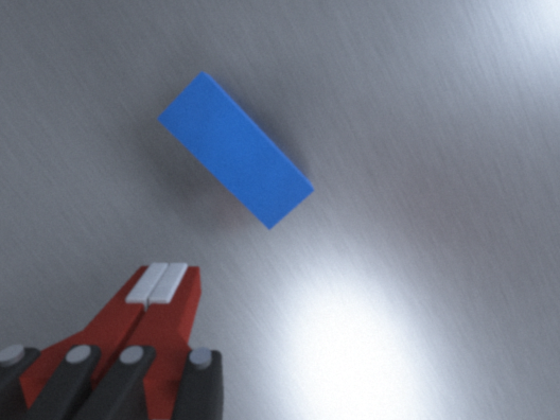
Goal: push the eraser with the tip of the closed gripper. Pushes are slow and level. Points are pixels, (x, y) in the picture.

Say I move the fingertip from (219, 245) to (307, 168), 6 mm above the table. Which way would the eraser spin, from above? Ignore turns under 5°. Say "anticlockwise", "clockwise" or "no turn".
anticlockwise
